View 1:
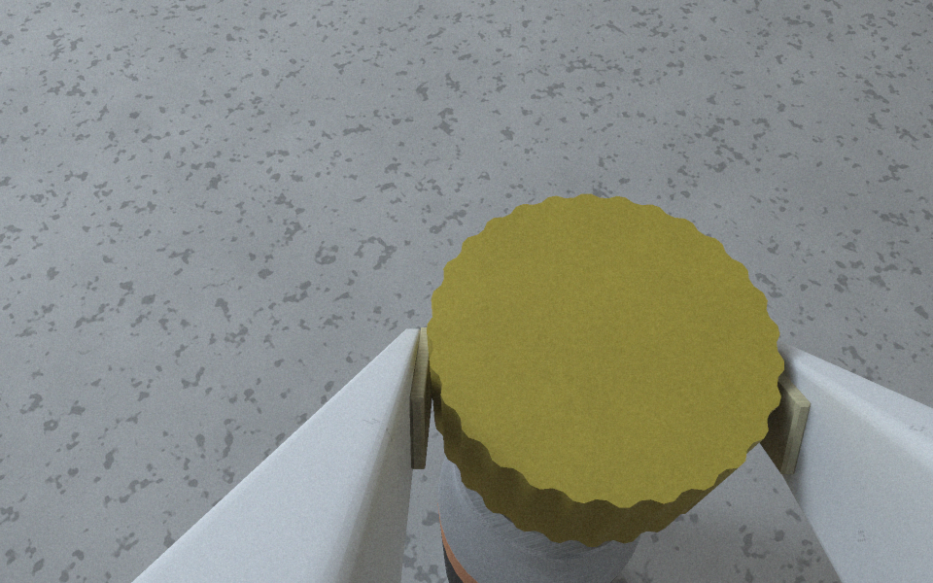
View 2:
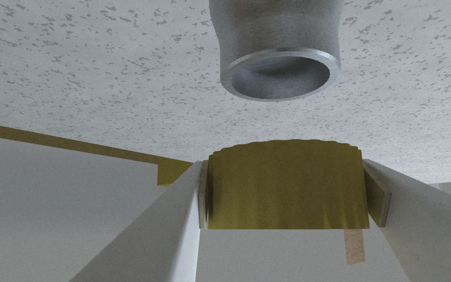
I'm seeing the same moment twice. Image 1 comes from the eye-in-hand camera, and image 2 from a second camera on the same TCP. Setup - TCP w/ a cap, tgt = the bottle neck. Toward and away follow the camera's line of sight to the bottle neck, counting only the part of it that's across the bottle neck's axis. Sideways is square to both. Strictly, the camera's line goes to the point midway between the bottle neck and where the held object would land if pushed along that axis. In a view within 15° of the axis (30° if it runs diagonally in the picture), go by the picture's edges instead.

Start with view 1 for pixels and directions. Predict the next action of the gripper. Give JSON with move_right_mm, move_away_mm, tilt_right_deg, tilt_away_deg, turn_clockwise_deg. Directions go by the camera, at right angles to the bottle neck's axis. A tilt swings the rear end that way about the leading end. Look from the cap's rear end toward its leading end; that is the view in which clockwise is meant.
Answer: {"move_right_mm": -0.4, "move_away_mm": -0.3, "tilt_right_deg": 0, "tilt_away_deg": 0, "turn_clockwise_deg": 0}
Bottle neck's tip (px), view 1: (555, 450)
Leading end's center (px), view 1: (578, 394)
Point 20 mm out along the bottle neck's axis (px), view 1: (567, 416)
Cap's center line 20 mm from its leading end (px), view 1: (597, 343)
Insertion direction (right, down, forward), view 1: [0.00, 0.52, 0.85]
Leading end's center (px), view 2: (281, 158)
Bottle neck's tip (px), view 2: (279, 80)
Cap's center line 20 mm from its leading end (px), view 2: (284, 215)
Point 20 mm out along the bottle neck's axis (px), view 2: (281, 131)
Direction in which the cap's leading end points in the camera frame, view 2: [0.00, -0.97, 0.24]
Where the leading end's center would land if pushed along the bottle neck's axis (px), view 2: (277, 81)
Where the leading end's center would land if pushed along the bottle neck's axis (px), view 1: (558, 450)
